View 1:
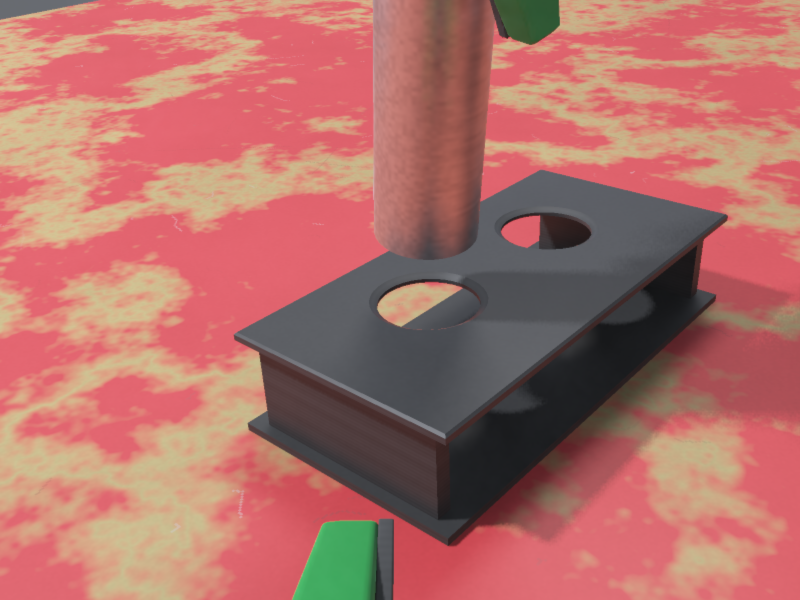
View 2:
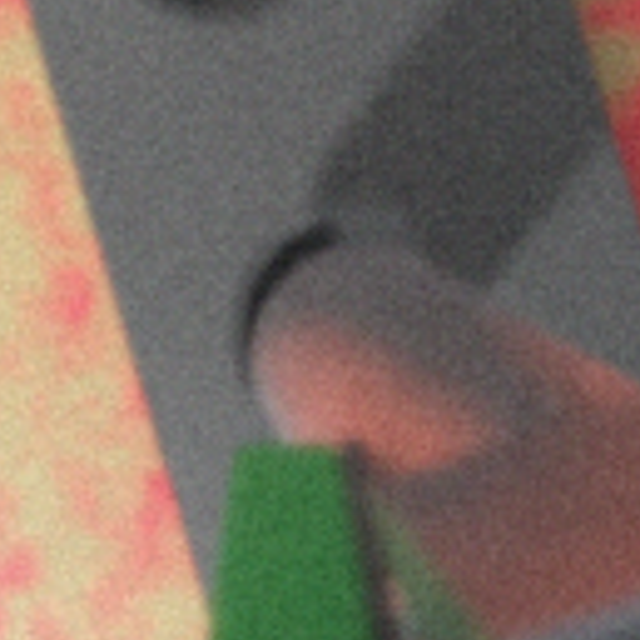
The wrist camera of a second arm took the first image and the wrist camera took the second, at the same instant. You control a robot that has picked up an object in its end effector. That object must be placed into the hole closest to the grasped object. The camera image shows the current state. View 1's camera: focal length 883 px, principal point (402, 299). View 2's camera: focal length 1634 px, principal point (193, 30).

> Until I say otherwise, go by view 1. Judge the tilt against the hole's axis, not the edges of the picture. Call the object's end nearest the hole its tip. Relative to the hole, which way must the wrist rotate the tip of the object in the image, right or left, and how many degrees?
Right, 3 degrees
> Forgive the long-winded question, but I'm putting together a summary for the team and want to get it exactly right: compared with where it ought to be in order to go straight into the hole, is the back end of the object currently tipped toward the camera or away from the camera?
Toward
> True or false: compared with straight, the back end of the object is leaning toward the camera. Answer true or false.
true
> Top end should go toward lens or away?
away
